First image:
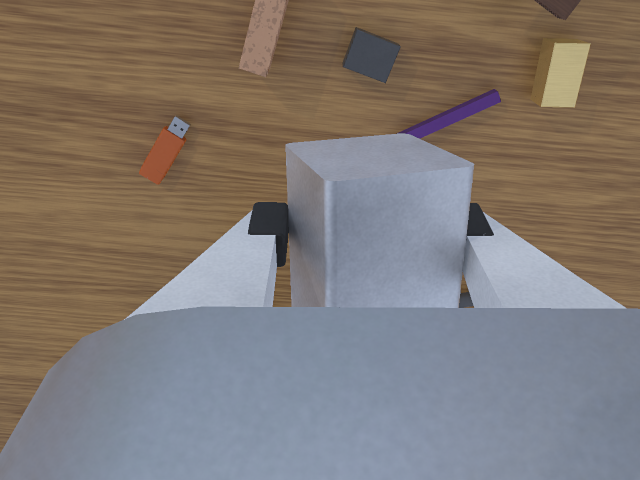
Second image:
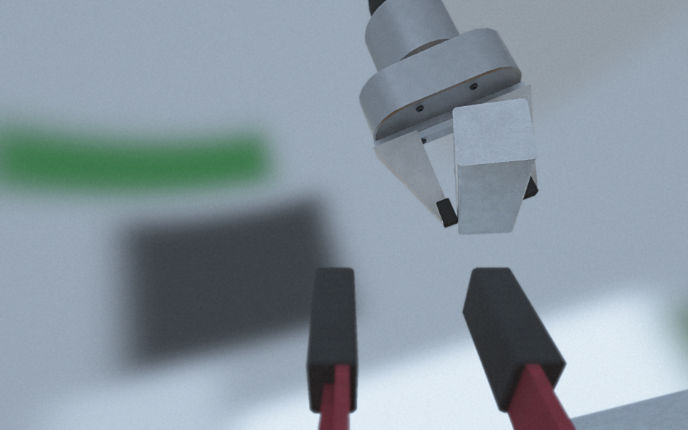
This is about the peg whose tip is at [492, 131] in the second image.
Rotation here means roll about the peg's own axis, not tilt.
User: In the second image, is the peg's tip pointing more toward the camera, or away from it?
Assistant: Toward
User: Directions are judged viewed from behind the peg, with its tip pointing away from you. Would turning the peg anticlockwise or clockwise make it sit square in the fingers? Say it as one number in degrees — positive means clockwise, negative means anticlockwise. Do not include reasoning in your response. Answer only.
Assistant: 18
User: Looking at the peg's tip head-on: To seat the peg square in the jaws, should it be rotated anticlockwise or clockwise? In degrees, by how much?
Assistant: Anticlockwise, 18°
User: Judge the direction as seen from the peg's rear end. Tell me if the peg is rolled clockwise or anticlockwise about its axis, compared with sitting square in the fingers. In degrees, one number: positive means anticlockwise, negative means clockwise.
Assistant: 18
